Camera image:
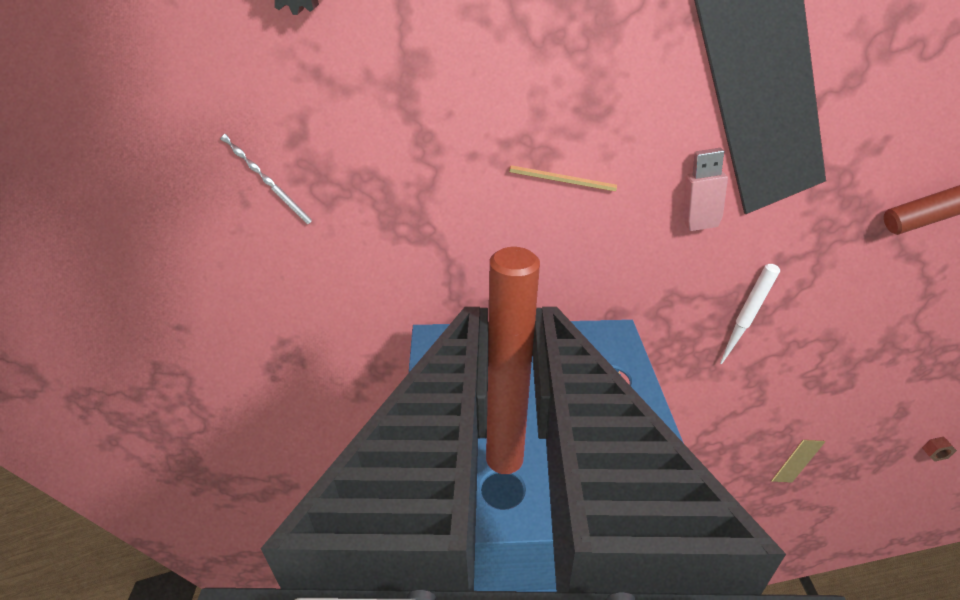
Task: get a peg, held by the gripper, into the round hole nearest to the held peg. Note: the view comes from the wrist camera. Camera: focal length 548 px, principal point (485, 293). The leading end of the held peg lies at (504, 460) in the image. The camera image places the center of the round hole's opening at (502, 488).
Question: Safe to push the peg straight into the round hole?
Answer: Yes. It's lined up and straight, so push it straight in.
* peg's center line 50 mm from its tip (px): (509, 361)
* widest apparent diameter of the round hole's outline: 42 px
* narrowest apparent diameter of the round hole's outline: 37 px
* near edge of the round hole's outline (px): (501, 507)
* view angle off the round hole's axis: 33.5°
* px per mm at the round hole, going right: 2.6
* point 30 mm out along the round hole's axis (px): (504, 438)
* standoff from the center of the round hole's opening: 16.6 mm
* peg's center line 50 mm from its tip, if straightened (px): (509, 361)
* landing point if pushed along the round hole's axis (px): (503, 486)
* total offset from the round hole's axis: 0.8 mm
